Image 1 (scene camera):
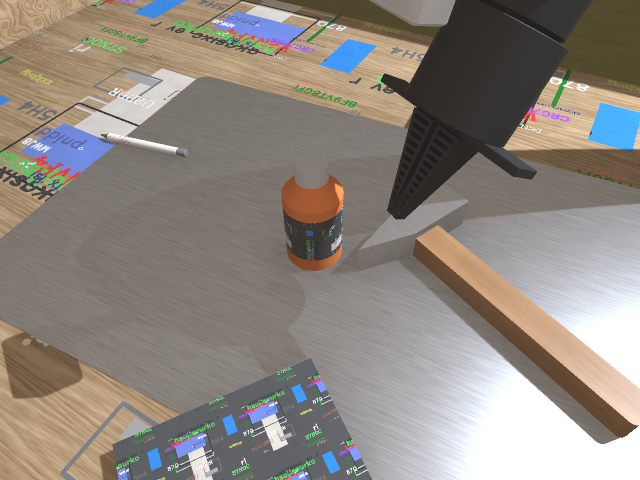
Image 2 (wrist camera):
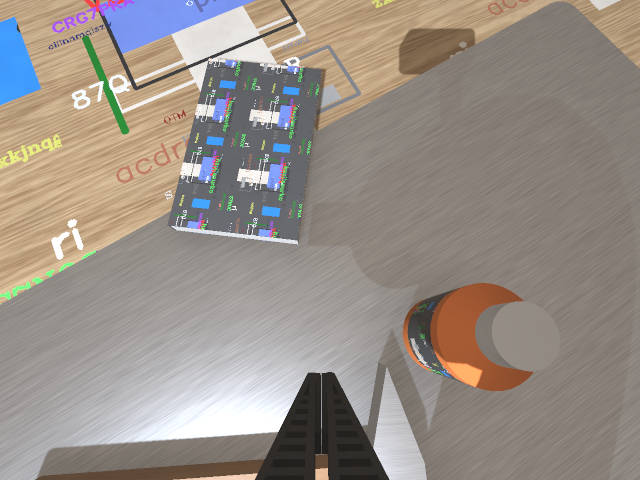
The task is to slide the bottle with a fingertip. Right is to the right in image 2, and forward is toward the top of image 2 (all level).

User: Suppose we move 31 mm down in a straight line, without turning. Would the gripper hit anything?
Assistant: No.
